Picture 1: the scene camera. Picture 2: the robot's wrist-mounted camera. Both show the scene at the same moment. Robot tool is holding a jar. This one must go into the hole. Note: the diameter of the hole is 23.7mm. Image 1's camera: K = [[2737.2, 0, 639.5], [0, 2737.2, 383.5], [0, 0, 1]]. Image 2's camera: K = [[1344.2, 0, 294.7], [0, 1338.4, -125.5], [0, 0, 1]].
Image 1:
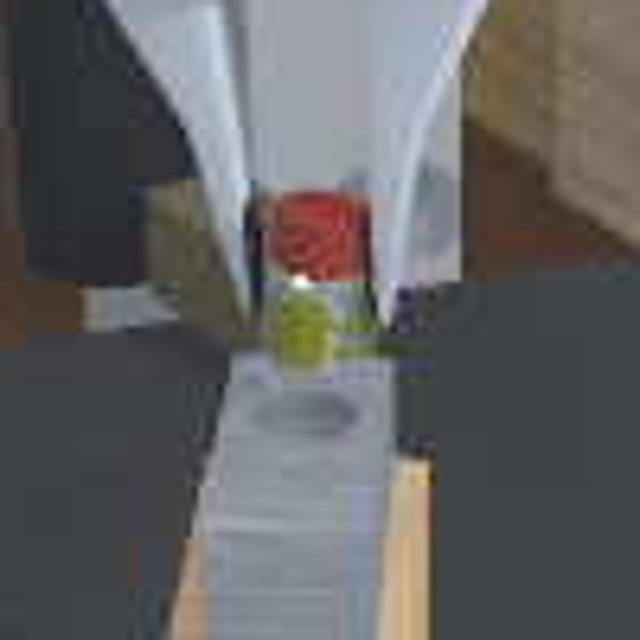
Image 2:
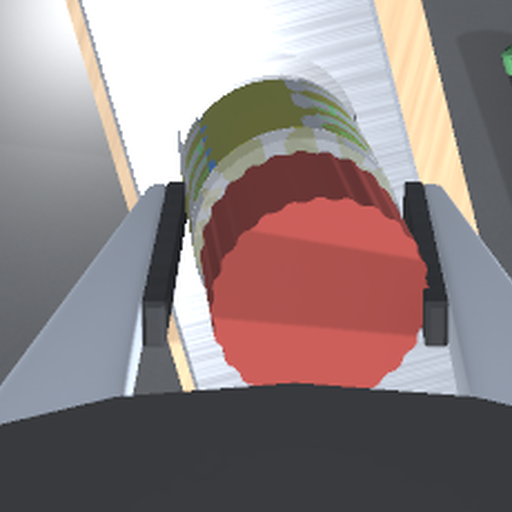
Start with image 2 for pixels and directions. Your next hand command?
Tilt the jar's back end 6 degrees left, pivoting on its leading end. Move the jar 2.7 mm away from the camera. Then guide it straight in.
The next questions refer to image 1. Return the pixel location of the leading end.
(308, 361)
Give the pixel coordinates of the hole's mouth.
(305, 416)
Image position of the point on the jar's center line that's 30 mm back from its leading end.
(320, 239)
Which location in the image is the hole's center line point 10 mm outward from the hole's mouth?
(304, 376)
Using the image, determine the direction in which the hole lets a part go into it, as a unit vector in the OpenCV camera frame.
[-0.04, 0.88, 0.48]
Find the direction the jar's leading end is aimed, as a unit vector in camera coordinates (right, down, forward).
[-0.14, 0.87, 0.47]
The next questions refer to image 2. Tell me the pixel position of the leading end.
(270, 157)
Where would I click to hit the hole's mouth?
(267, 138)
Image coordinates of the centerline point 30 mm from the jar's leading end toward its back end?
(309, 268)
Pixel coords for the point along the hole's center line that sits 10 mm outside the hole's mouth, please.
(269, 169)
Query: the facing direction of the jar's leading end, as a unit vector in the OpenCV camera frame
[-0.15, -0.16, 0.98]
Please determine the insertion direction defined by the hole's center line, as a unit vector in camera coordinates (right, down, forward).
[-0.04, -0.20, 0.98]
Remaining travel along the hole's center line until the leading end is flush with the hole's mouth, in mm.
12.4 mm
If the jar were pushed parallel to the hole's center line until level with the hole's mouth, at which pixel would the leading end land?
(268, 118)
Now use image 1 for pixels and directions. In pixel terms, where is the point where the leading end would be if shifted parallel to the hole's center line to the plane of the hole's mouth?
(309, 410)
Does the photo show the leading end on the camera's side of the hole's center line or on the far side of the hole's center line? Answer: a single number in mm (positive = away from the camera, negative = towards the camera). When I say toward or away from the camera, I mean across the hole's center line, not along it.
2.5
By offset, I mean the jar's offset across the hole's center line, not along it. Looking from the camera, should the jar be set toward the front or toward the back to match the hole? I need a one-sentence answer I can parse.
It should be set toward the front.
